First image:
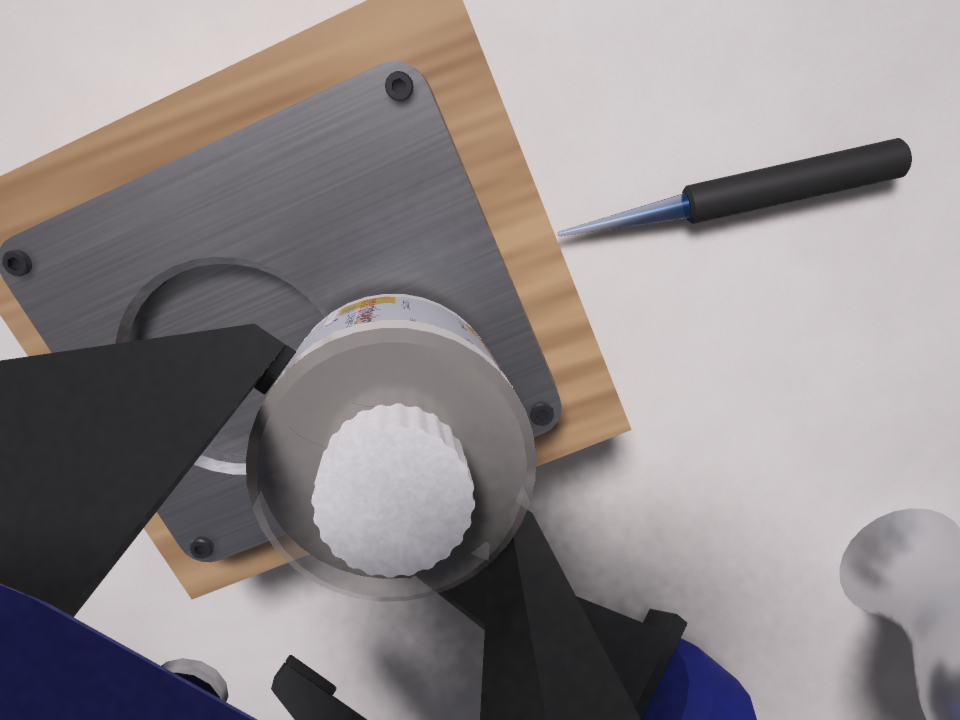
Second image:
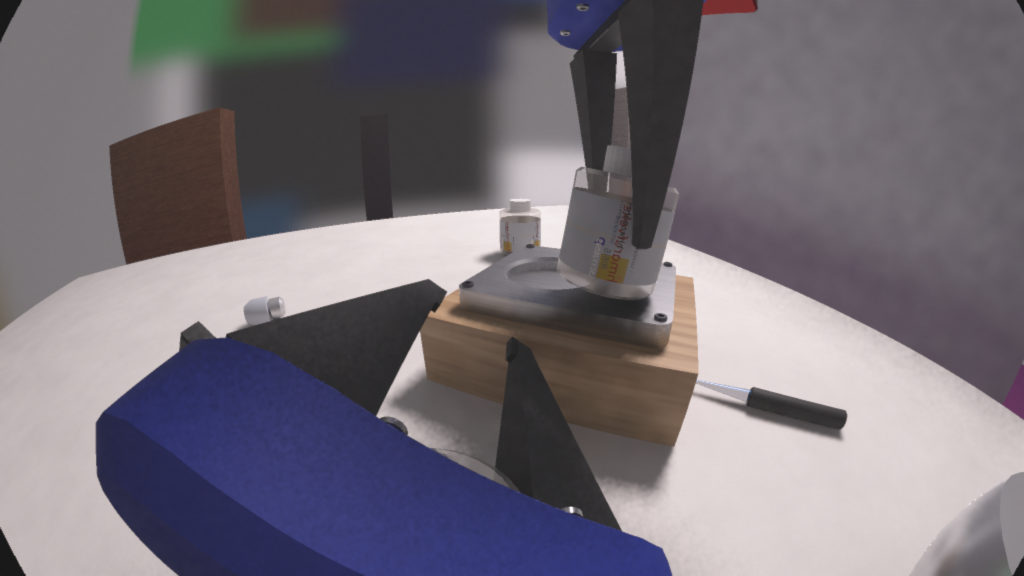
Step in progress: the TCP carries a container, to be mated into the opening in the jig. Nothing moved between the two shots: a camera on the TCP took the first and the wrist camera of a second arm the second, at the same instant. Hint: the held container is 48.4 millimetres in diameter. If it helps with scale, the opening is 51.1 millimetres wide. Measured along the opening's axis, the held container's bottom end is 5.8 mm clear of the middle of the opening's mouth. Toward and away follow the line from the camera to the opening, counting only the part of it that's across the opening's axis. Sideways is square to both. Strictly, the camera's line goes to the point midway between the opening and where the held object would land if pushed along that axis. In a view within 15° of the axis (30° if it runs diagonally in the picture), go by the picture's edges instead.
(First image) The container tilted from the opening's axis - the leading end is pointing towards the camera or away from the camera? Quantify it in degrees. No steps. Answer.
9 degrees away

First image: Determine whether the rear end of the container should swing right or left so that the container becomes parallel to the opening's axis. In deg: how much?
1 degree left

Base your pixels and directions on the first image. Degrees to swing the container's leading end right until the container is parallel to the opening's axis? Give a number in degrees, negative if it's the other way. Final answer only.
1

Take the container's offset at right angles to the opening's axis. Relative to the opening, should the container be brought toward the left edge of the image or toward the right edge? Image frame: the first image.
It should be brought toward the left edge.
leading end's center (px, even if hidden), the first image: (394, 396)
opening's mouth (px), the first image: (232, 371)
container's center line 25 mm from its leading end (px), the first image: (394, 427)
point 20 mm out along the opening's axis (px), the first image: (204, 404)
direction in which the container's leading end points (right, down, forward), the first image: [-0.11, -0.20, 0.97]
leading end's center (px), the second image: (604, 281)
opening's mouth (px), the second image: (552, 271)
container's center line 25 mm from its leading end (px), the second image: (616, 231)
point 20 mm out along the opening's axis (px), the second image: (553, 236)
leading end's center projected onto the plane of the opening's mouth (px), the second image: (603, 292)
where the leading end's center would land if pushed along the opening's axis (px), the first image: (396, 387)

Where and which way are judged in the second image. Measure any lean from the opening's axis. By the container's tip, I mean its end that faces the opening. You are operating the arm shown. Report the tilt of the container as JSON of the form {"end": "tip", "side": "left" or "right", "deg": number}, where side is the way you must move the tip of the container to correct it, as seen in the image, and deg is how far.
{"end": "tip", "side": "right", "deg": 9}

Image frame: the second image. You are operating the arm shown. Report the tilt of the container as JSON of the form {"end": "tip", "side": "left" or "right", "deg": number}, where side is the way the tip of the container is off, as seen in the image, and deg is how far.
{"end": "tip", "side": "left", "deg": 9}
